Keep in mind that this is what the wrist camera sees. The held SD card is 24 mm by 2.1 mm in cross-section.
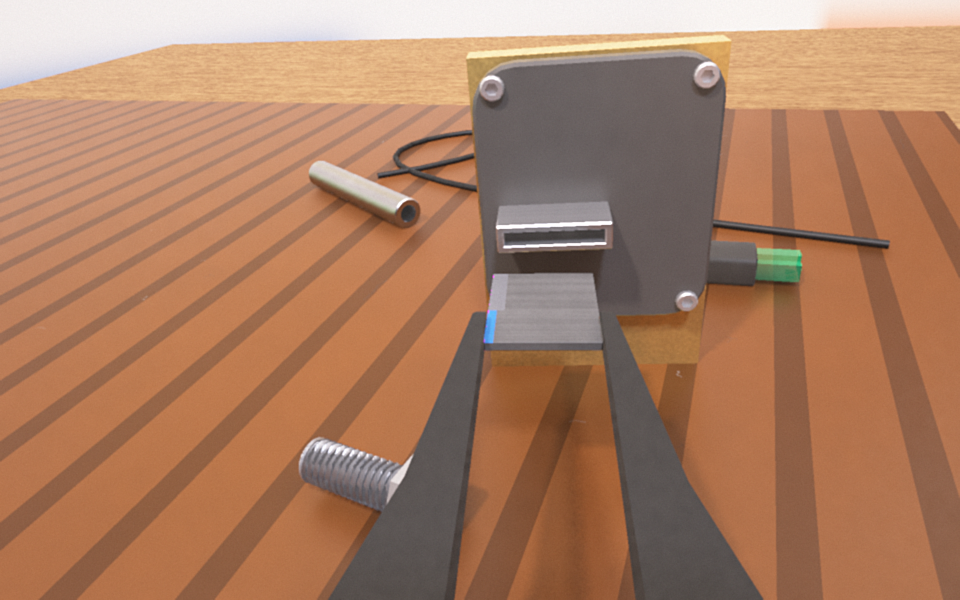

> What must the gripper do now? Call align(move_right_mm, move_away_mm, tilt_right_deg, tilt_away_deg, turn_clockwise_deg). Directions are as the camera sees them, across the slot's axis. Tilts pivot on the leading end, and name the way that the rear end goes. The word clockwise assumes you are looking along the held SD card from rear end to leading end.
align(3.1, -5.2, 0, 2, -2)

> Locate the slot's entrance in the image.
(554, 238)

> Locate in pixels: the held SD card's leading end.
(542, 277)

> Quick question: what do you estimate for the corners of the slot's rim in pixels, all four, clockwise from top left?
(503, 233), (605, 229), (605, 243), (504, 246)

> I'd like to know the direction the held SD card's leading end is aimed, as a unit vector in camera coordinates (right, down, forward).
[0.08, -0.47, 0.88]

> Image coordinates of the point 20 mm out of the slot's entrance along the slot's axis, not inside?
(555, 275)

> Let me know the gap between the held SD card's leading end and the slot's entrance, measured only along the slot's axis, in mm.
11.1

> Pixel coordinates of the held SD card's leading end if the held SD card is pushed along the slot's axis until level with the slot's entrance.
(542, 256)

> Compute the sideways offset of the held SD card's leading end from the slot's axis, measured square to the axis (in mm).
6.0
